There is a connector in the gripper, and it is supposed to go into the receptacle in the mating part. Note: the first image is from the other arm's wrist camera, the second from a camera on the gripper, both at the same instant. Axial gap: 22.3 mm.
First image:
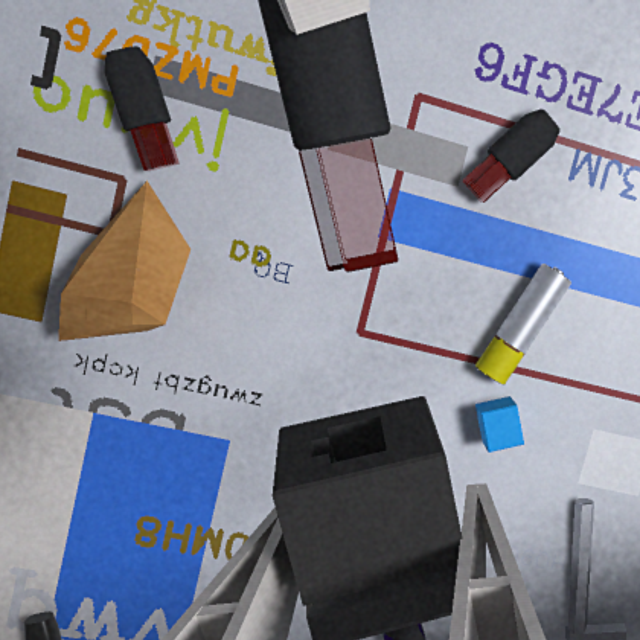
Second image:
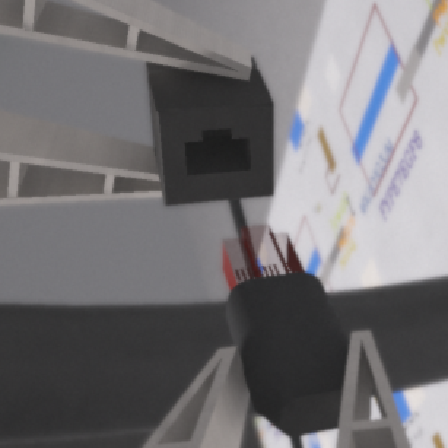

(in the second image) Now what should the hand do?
Swing the connector's rear end 2.3 degrees left, pivoting on its tip. Move the connector 1.3 mm left and 7.4 mm toward the camera. Then guide it straight in.
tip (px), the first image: [371, 260]
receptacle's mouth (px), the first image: [355, 438]
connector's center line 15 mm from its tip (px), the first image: [343, 141]
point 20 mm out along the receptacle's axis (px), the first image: [321, 293]
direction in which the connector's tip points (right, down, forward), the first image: [0.17, 0.94, 0.30]
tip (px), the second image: [254, 250]
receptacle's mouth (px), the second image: [218, 156]
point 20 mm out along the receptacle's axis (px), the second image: [235, 212]
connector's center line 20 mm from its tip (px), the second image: [281, 319]
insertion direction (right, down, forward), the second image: [-0.33, -0.57, 0.75]
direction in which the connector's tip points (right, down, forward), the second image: [-0.37, -0.56, 0.74]
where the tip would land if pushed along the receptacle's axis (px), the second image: [234, 185]
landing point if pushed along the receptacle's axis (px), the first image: [405, 419]
